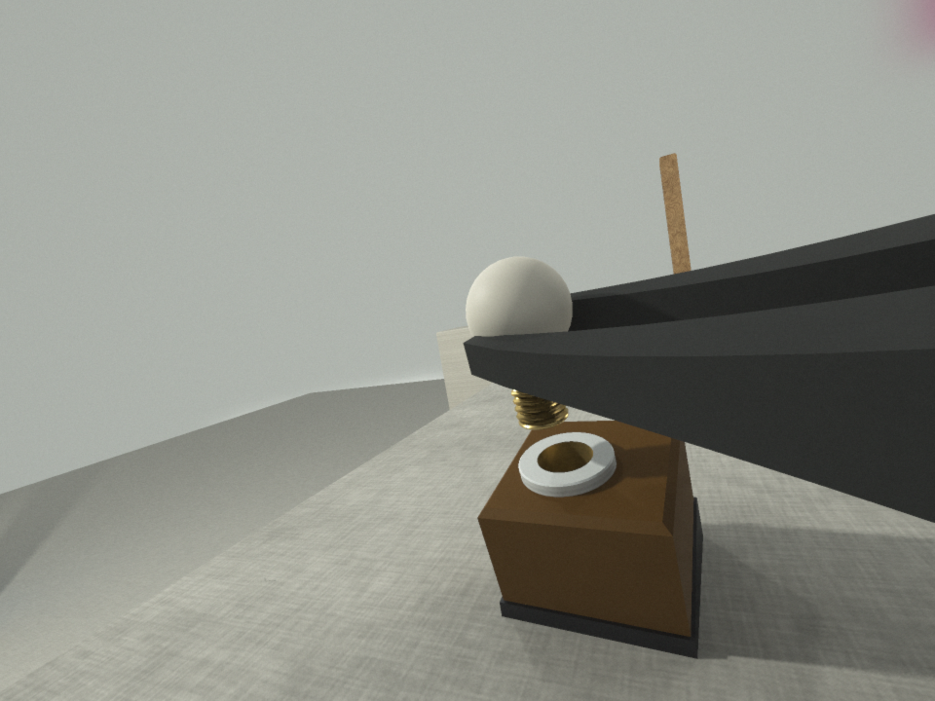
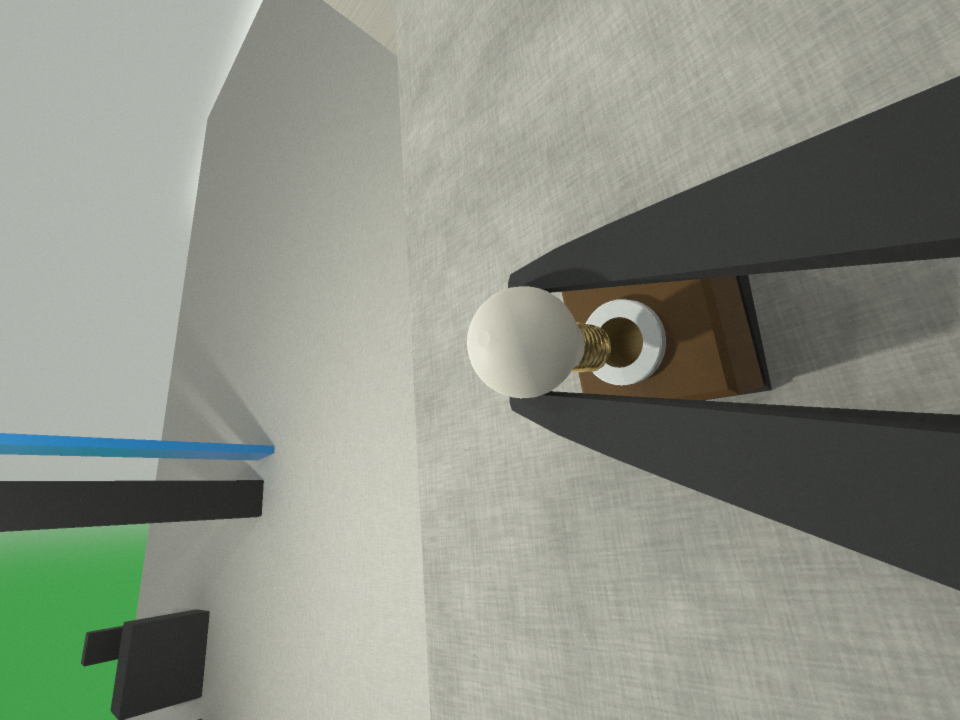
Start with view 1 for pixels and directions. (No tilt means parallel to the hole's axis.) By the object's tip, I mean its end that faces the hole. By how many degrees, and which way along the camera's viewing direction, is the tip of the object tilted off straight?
4° toward the camera

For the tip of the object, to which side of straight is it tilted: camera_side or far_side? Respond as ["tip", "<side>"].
["tip", "camera_side"]

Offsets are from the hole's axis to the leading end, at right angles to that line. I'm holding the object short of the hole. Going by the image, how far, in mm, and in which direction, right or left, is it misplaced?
3 mm, left

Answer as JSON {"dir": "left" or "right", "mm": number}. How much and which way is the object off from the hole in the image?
{"dir": "left", "mm": 3}

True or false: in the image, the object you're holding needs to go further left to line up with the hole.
False
